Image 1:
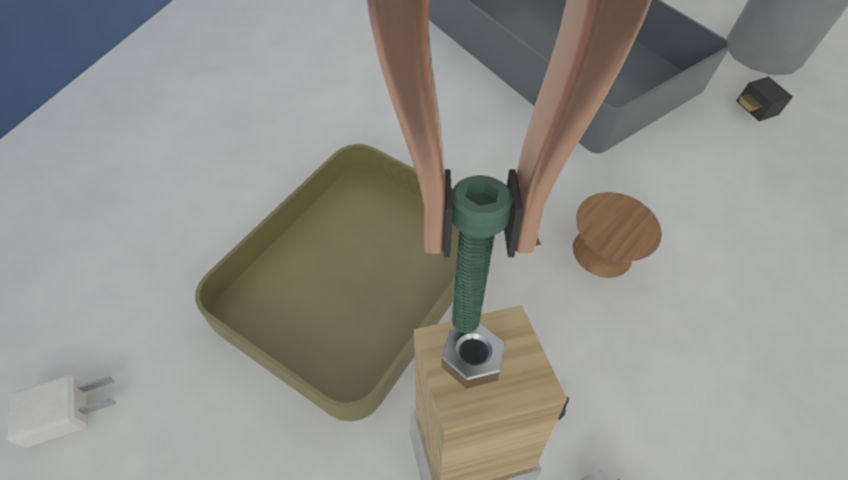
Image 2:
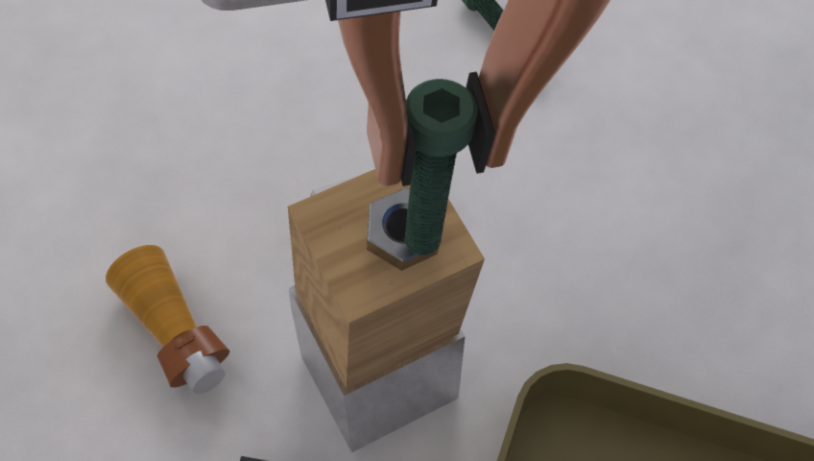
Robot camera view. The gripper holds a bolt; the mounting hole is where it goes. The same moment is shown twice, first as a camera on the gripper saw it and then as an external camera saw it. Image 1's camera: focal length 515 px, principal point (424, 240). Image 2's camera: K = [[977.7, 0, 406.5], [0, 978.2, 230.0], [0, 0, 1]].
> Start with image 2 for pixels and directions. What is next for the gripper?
Tilt the bolt's rear end 2 deg closer to the camera, pivoting on its tip. Move the bolt 5.6 mm left and 6.5 mm farther from the camera. Then push it straight in.

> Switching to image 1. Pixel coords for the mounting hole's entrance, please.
(474, 349)

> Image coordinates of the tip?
(465, 321)

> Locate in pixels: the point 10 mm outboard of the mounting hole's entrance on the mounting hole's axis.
(476, 333)

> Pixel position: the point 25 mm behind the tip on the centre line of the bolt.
(471, 278)

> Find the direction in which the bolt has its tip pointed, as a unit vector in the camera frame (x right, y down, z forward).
[-0.01, 0.64, 0.77]

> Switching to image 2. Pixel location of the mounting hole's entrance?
(404, 223)

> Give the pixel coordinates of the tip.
(422, 239)

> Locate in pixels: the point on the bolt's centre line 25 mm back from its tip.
(429, 192)

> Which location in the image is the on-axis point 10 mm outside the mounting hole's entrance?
(407, 206)

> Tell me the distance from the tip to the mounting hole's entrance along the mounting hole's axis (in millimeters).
5.1

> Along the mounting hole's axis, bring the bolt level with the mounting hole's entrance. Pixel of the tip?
(421, 247)

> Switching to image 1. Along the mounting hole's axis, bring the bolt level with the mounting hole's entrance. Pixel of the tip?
(464, 329)
